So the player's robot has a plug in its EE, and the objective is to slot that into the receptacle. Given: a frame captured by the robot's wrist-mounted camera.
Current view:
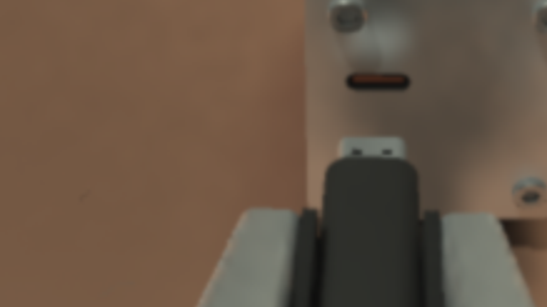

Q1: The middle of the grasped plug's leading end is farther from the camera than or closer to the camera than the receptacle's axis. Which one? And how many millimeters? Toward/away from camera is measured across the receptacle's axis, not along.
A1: farther, 2.7 mm
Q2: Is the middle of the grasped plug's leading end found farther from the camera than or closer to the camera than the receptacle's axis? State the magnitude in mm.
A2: farther, 2.7 mm
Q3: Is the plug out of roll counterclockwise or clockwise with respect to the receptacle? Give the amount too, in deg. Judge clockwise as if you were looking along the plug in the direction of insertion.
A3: 0.0°
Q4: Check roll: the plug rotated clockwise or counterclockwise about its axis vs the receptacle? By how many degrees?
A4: 0.0°
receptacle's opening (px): (378, 82)
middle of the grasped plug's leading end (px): (372, 143)
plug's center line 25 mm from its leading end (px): (368, 283)
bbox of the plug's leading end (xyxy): [339, 135, 404, 151]
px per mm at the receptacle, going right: 7.5
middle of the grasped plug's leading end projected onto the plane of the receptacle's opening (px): (373, 98)
